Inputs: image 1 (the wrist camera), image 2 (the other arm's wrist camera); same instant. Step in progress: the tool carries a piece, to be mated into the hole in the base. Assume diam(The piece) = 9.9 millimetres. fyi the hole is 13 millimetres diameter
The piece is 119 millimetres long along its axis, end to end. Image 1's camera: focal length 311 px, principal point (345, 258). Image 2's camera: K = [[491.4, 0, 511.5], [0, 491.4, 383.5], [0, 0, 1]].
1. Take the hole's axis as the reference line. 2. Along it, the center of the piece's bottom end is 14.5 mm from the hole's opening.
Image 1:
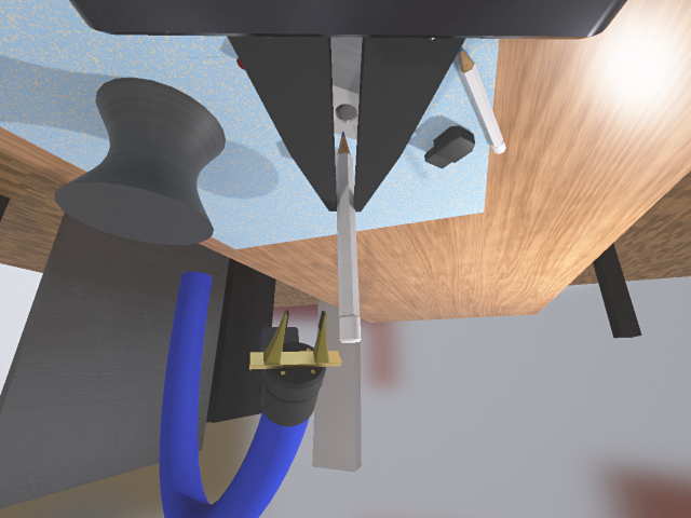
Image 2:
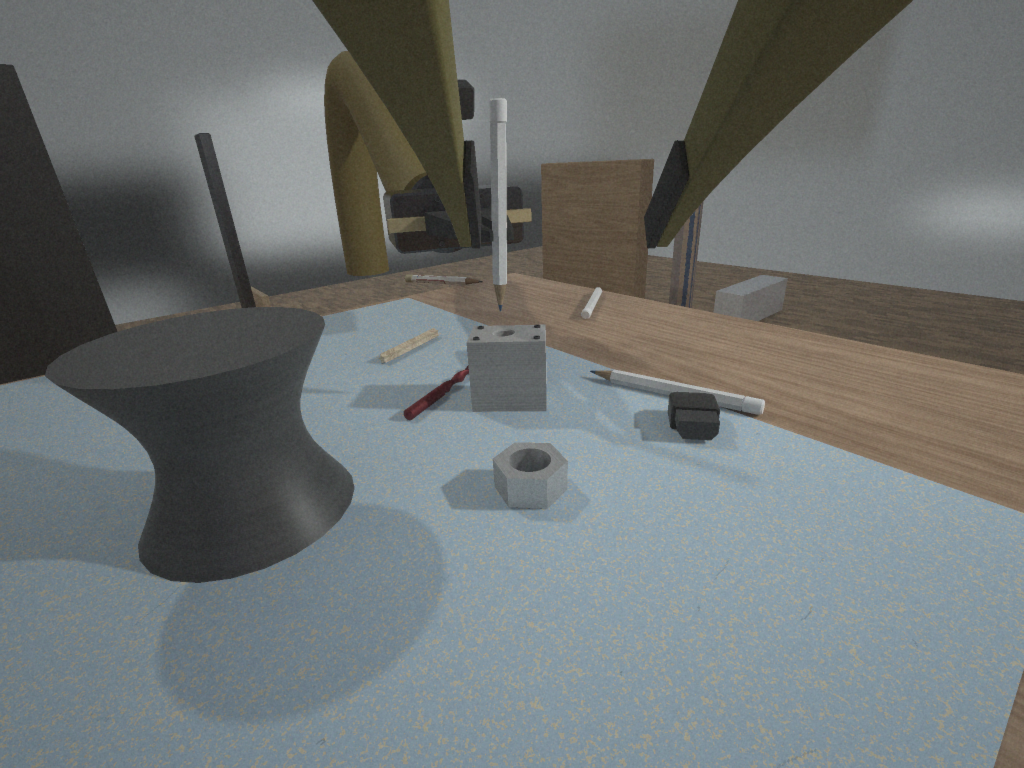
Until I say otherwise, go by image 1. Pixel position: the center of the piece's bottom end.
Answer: (343, 131)
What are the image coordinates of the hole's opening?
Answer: (345, 113)
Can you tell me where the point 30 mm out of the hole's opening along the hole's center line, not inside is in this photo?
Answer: (344, 154)
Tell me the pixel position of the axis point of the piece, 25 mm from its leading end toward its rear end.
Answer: (344, 168)
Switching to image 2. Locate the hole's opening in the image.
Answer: (503, 332)
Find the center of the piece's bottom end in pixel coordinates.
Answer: (500, 311)
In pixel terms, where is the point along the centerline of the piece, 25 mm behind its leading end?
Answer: (499, 272)
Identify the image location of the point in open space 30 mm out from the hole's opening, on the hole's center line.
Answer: (501, 287)
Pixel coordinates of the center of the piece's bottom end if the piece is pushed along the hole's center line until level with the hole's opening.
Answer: (501, 332)
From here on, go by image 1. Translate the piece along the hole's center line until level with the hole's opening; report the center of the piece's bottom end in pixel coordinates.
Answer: (343, 112)
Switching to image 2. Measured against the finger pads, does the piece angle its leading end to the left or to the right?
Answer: left
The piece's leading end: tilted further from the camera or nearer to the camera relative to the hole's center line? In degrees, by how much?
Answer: 0°
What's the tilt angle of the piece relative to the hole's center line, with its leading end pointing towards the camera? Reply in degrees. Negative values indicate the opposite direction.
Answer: 0
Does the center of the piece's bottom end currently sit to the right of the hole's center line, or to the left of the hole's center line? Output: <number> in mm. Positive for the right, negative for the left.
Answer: -1
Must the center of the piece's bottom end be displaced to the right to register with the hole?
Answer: yes
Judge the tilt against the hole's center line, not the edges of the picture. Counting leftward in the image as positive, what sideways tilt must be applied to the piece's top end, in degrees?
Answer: 2°
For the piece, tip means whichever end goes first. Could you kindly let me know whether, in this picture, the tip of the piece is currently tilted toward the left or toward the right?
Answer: The tip is tilted toward the left.
